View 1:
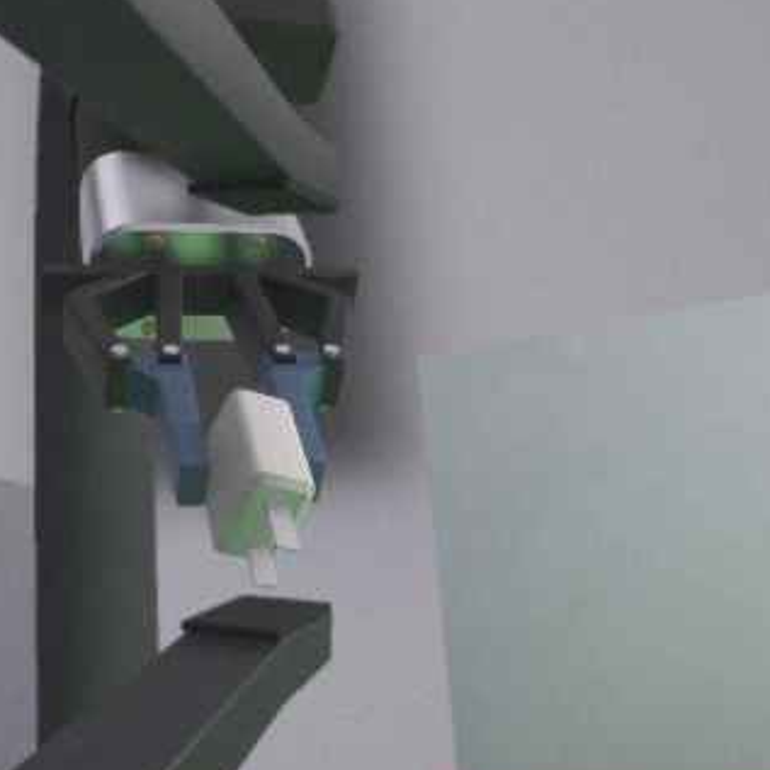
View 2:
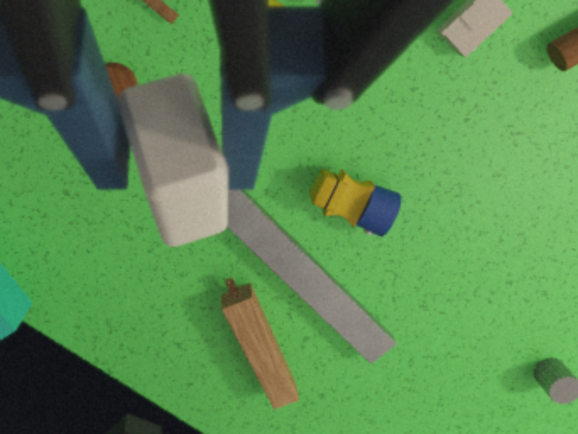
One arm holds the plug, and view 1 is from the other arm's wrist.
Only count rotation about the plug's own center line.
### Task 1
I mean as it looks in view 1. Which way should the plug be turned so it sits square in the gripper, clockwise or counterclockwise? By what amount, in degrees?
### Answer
18° counterclockwise
